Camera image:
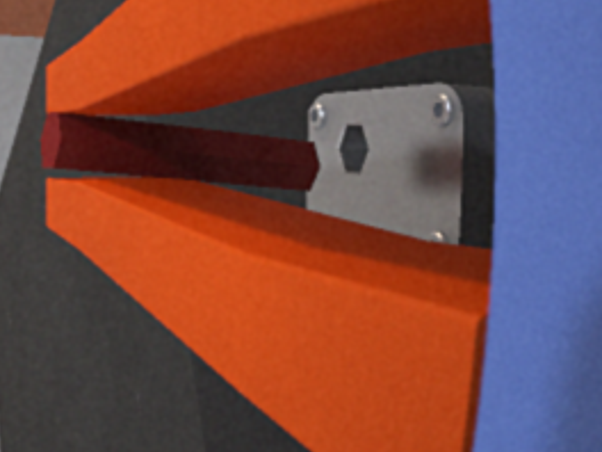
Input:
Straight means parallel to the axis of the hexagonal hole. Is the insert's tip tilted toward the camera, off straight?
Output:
No.
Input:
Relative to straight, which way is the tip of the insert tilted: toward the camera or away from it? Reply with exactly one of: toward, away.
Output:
away
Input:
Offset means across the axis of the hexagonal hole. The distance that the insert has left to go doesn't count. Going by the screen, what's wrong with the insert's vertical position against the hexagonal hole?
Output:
It's low
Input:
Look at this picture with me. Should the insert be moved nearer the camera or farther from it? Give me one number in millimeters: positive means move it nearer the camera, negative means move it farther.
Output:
-7 mm
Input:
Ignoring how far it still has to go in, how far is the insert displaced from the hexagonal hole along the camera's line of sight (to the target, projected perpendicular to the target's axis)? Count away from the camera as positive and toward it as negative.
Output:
-7 mm
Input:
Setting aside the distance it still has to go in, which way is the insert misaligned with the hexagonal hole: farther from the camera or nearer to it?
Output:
Nearer
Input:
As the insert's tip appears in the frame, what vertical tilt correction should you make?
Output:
Tip tilted up
